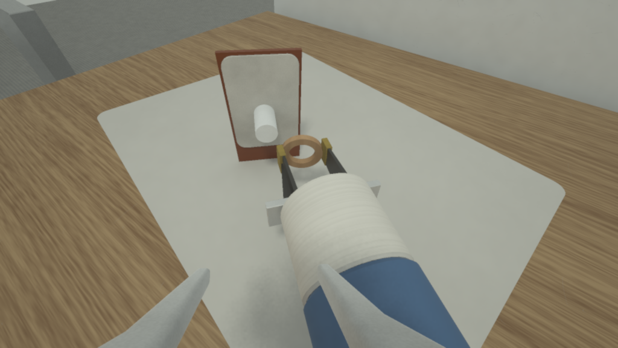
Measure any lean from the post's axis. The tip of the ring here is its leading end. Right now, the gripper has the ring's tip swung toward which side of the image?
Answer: Right

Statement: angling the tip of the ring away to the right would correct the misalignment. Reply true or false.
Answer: false

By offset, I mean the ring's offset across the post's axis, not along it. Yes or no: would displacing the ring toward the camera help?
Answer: Yes

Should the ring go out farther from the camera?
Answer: No

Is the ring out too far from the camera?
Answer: Yes

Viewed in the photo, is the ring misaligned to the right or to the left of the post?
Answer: Right

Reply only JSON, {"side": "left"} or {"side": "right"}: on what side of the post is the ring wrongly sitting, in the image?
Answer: {"side": "right"}
